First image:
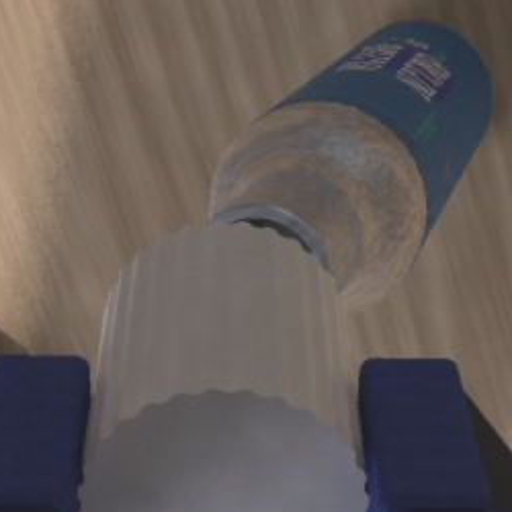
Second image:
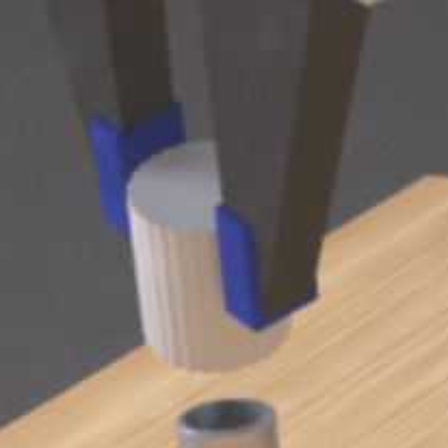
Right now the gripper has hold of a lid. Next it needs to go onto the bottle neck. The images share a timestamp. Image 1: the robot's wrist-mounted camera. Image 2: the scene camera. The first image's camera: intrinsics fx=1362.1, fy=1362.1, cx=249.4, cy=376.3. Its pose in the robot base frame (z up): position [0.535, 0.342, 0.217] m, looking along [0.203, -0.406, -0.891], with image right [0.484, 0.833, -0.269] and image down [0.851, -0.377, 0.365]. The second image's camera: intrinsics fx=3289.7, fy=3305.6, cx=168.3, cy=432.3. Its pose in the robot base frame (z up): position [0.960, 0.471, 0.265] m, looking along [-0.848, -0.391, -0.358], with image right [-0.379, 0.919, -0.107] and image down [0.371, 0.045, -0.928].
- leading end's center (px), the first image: (225, 328)
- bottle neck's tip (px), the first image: (258, 278)
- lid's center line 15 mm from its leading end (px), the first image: (224, 430)
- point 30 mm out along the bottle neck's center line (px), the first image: (155, 396)
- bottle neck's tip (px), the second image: (225, 415)
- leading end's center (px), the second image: (218, 325)
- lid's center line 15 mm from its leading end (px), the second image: (209, 242)
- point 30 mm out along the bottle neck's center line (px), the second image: (204, 216)
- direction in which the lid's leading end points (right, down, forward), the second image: [0.09, 0.75, 0.65]
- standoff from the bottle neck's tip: 14 mm
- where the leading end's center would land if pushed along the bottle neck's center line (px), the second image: (228, 416)
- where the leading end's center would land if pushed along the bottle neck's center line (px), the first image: (266, 280)
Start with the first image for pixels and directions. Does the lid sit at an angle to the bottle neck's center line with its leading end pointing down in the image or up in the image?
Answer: up
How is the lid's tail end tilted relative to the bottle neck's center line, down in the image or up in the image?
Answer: down
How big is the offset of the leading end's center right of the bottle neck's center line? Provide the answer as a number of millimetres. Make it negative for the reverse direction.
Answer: 1
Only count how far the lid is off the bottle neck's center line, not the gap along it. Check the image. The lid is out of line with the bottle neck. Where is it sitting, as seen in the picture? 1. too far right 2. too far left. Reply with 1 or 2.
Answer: 1
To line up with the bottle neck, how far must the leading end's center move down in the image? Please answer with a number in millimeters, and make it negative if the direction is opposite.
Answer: 0
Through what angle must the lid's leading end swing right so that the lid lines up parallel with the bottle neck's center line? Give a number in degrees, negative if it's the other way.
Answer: 16
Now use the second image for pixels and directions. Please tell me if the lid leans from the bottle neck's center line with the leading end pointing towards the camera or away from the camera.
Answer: away
